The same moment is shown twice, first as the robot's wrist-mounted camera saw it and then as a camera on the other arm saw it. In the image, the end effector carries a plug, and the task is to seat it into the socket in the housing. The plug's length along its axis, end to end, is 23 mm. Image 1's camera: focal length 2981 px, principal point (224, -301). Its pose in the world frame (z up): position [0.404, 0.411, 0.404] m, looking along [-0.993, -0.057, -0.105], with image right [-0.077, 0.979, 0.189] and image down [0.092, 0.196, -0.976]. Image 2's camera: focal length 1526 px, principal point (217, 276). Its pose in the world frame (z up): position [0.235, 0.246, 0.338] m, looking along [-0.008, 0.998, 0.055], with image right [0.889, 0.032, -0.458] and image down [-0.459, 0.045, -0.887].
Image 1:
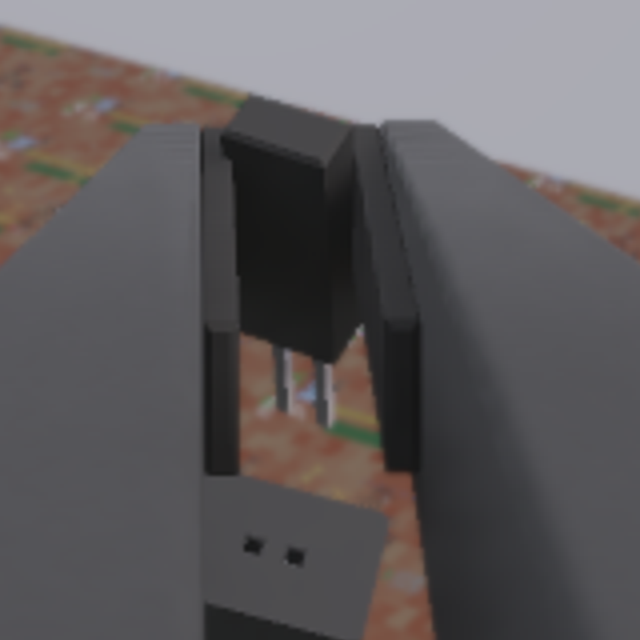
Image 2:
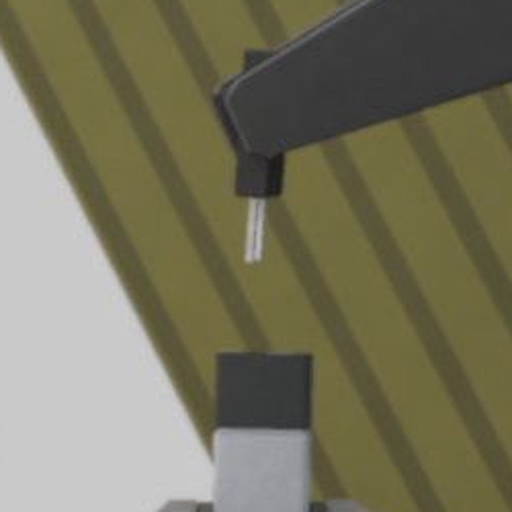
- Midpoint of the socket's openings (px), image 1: (273, 550)
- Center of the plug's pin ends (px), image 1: (305, 414)
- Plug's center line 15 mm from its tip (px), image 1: (293, 230)
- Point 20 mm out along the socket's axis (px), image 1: (324, 311)
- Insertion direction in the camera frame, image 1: [-0.13, 0.82, 0.56]
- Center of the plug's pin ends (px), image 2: (253, 260)
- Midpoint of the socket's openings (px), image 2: (266, 352)
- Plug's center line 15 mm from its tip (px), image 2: (263, 123)
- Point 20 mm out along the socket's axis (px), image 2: (269, 170)
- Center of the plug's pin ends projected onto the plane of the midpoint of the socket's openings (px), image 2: (252, 352)
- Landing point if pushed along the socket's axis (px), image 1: (280, 531)

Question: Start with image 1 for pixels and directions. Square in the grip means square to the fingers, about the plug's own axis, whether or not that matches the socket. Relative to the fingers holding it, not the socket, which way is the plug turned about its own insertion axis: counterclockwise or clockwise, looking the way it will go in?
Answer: Clockwise

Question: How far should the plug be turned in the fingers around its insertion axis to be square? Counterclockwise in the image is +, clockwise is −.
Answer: 28.3°

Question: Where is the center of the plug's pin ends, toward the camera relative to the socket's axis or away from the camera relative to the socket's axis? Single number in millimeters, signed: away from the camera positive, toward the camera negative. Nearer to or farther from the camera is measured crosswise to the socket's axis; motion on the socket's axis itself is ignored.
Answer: +1.5

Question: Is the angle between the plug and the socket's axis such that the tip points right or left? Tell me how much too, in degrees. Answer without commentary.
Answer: Right, 10.5°

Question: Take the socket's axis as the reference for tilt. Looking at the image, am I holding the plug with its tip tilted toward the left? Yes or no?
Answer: No

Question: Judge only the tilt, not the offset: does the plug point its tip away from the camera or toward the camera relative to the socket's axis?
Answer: Away

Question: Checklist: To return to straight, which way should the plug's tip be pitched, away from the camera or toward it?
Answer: The tip should be pitched 3.5° toward the camera.

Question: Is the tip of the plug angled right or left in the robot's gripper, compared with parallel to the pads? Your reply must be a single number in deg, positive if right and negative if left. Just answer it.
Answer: +3.3

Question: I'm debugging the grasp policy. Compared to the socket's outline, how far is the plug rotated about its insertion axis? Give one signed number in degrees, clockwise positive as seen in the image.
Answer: 14.4°

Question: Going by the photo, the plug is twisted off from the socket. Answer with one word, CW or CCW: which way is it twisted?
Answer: CW
